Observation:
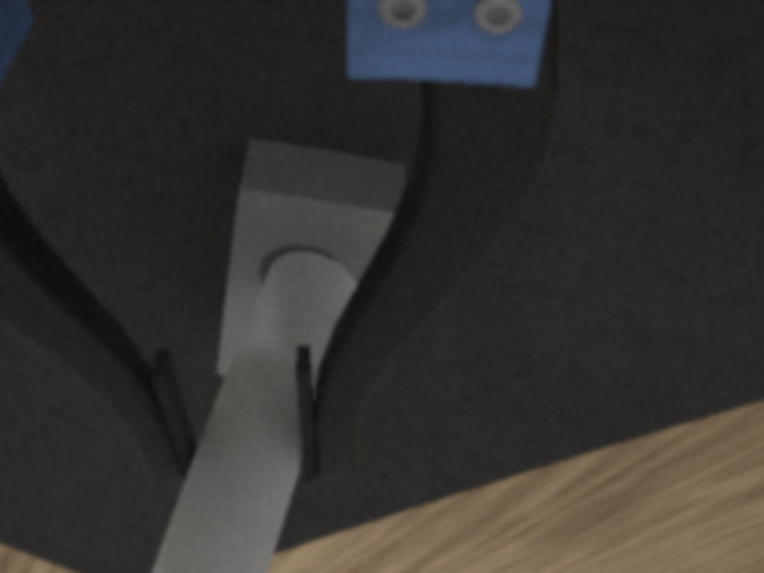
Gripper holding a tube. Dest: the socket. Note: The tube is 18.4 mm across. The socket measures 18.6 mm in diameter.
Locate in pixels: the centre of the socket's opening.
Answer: (300, 274)
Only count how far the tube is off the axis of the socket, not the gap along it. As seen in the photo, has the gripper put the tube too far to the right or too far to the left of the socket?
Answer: It has put it too far to the right.
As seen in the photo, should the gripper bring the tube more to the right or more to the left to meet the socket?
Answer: It should bring it more to the left.
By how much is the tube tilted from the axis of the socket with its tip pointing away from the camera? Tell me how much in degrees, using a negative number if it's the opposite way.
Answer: -1.8
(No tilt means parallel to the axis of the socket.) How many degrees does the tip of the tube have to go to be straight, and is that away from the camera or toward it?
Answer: 1.8°, away from the camera
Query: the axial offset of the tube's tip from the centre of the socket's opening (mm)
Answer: 10
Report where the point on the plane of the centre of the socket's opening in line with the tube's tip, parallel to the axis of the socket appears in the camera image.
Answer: (315, 249)
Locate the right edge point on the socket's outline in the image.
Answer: (342, 278)
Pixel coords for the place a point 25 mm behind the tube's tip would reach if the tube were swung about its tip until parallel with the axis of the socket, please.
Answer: (303, 379)
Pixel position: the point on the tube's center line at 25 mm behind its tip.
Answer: (277, 377)
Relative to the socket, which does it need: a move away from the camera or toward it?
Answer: away
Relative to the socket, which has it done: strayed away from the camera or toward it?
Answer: toward
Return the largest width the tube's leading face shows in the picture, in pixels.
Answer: 89
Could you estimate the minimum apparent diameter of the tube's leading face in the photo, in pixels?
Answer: 57
